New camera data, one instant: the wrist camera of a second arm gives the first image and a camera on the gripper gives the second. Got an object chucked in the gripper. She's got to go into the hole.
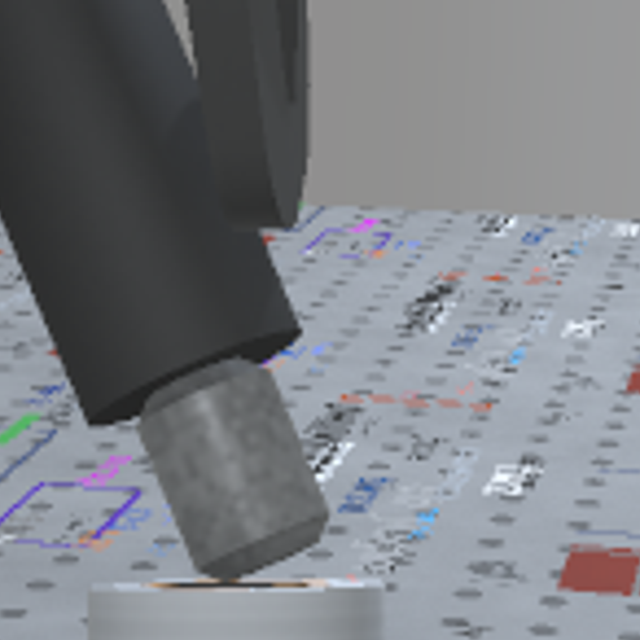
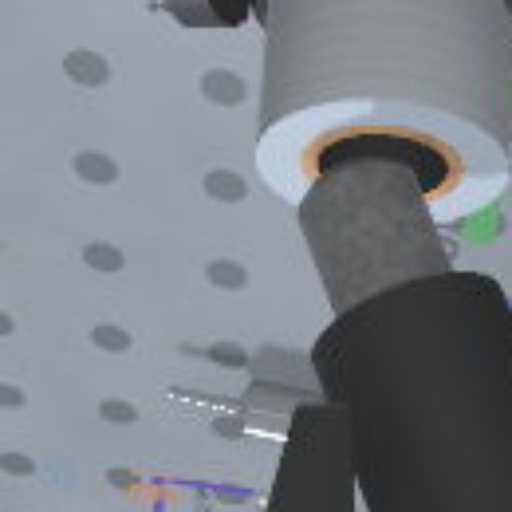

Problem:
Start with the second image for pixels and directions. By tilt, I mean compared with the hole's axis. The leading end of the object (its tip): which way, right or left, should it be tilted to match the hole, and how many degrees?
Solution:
Right, 23°

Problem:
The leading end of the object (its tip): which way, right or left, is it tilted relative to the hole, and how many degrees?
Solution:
Left, 23°
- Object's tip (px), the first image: (271, 562)
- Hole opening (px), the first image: (236, 585)
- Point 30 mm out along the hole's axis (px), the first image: (230, 150)
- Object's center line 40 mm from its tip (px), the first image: (50, 35)
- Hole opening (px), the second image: (382, 167)
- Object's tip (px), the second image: (350, 181)
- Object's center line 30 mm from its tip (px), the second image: (476, 501)
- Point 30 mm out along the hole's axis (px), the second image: (362, 505)
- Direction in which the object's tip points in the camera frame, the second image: [-0.35, -0.89, 0.30]
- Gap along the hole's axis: 1.5 mm
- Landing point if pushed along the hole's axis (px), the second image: (351, 165)
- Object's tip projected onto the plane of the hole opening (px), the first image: (271, 584)

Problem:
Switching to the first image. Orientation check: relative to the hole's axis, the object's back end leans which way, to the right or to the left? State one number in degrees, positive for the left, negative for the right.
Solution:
+22

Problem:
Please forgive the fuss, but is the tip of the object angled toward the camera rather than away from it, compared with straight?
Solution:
Yes

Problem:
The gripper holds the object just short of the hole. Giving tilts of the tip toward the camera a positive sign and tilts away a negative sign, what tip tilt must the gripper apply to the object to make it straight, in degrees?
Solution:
-5°
